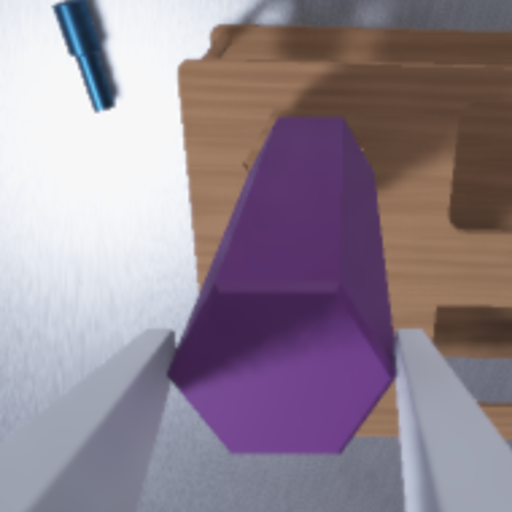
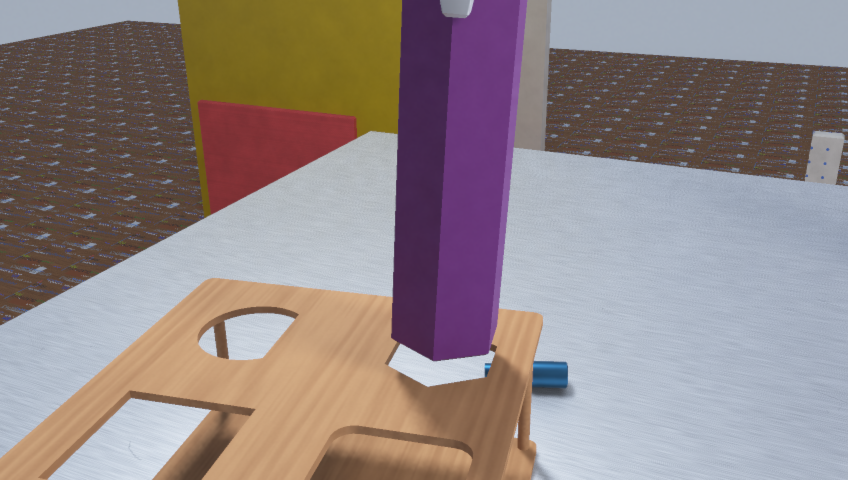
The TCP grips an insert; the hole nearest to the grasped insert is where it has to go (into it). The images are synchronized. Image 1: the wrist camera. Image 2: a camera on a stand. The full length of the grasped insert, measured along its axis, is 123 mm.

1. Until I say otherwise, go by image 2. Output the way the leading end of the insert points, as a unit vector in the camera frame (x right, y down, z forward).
[-0.04, 0.91, 0.41]
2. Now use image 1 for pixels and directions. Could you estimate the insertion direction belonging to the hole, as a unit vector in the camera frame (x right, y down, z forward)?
[0.01, -0.55, 0.83]
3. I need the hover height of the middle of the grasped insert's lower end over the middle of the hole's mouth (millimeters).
9
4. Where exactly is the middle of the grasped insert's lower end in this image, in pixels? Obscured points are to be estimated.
(311, 171)
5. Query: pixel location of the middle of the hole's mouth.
(307, 166)
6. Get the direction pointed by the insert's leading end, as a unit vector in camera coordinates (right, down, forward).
[0.00, -0.50, 0.86]
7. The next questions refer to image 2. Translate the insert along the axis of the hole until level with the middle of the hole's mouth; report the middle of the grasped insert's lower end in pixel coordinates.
(444, 357)
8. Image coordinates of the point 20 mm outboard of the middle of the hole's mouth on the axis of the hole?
(441, 305)
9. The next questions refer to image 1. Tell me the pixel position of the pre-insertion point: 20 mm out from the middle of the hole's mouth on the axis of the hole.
(304, 188)
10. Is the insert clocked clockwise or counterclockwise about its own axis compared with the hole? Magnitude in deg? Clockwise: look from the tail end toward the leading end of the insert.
1 deg counterclockwise
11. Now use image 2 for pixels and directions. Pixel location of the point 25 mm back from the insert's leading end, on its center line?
(448, 271)
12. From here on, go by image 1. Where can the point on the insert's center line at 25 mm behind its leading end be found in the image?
(308, 196)
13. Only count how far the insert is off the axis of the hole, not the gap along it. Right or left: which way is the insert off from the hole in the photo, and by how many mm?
Right, 1 mm
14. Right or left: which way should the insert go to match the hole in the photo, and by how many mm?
Left, 1 mm
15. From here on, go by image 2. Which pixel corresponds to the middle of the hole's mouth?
(441, 354)
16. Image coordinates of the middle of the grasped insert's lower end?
(444, 334)
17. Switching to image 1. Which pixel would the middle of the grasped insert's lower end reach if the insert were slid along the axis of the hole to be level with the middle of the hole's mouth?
(313, 162)
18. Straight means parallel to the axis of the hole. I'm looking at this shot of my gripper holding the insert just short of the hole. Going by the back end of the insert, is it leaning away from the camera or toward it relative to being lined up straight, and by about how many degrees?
Toward the camera, 3°
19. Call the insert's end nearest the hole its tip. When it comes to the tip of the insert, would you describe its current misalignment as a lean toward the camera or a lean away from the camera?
Away
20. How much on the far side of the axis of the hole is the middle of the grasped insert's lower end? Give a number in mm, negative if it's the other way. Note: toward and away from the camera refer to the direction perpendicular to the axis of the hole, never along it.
-2
